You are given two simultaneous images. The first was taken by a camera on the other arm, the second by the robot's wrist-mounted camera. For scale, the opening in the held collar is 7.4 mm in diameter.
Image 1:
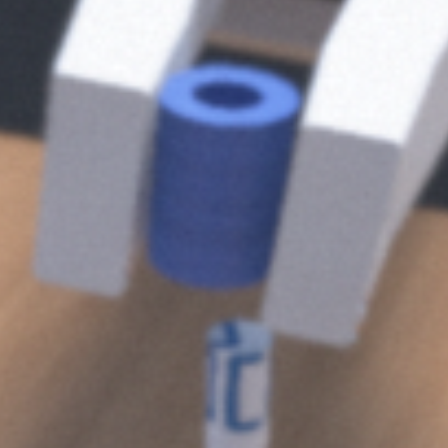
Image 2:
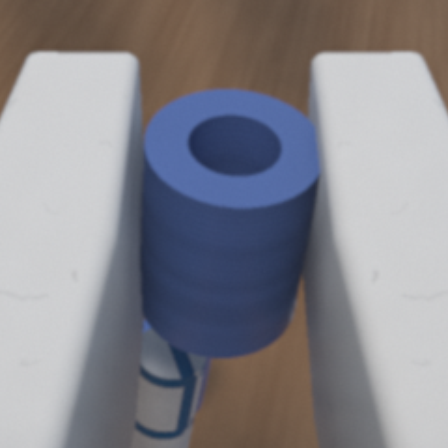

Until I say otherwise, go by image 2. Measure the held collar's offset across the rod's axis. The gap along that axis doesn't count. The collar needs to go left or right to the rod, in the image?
Left
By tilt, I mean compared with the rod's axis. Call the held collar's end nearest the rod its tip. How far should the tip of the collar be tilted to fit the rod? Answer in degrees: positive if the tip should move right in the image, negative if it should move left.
-3°
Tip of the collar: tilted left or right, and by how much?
Right by 3°
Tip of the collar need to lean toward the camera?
Yes
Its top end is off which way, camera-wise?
Toward the camera.
